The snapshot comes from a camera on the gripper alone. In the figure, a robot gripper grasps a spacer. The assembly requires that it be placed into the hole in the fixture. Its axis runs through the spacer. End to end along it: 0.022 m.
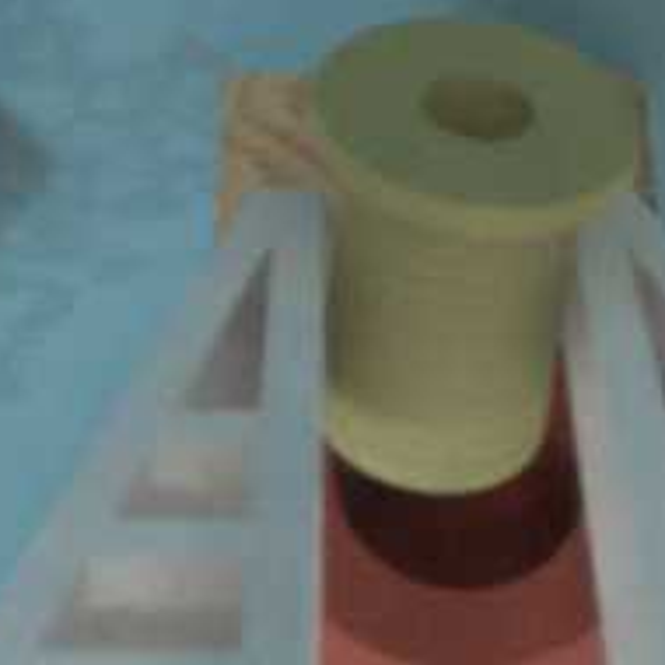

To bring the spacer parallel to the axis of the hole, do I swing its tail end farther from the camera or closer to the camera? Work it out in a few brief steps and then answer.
If it were straight, the spacer would be seen about 30° from end-on
It's seen about 50° from end-on
Its tail end leans 50 - 30 = 20° farther from the camera, so its tip points closer to the camera
Final answer: Closer
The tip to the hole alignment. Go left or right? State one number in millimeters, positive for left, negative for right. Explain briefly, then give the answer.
Tip at (428, 407), hole at (460, 467)
Gap along the axis ≈ 2.6 mm
Pushed straight in, it lands at (427, 429)
Its miss has a component of 34.7 px left
Scale that way ≈ 15.99 px/mm
Offset = 34.7 / 15.99 = 2.2 mm
Final answer: -2.2
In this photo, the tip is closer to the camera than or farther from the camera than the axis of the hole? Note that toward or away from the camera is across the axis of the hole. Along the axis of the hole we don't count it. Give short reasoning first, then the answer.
Tip at (428, 407), hole at (460, 467)
Gap along the axis ≈ 2.6 mm
Pushed straight in, it lands at (427, 429)
Its miss has a component of 35.5 px farther from the camera
Scale that way ≈ 14.72 px/mm
Offset = 35.5 / 14.72 = 2.4 mm
Final answer: Farther
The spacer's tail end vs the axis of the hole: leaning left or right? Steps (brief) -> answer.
Tip at (428, 407)
20 mm back along its center line: (471, 139)
If it were straight, that would be at (435, 220)
The difference has a component of 32.3 px right
At about 17.29 px/mm, that's 32.3 / 17.29 = 1.9 mm
Its tail end leans asin(1.9 / 20) = 5° that way, so its tip points left
Final answer: Right
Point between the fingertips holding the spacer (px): (442, 251)
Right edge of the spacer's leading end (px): (543, 424)
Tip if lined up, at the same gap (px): (461, 445)
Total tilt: 20 deg
